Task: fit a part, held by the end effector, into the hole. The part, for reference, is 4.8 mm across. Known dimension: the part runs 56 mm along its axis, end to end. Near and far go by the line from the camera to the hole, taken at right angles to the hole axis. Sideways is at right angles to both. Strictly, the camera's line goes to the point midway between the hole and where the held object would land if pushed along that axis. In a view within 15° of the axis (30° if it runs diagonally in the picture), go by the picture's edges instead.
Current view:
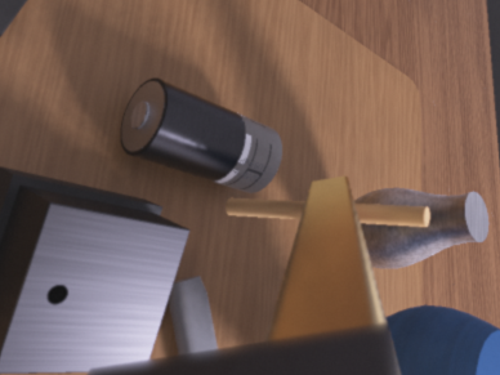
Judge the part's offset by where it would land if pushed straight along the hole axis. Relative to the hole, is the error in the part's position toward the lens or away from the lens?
Away from the lens
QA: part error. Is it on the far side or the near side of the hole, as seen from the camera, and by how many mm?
Far side, 25.8 mm
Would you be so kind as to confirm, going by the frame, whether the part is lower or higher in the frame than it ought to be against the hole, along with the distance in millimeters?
Higher, 40.0 mm
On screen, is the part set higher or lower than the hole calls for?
higher
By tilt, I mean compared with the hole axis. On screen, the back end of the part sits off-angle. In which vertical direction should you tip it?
Down
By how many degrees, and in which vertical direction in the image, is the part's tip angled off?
17° down
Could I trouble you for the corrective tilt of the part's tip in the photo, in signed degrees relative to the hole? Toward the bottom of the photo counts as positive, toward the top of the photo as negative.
-17°
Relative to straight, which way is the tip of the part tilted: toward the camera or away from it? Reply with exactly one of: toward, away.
toward
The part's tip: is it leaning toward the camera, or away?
toward
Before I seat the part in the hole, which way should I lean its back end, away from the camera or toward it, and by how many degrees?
Toward the camera, by 12 degrees.
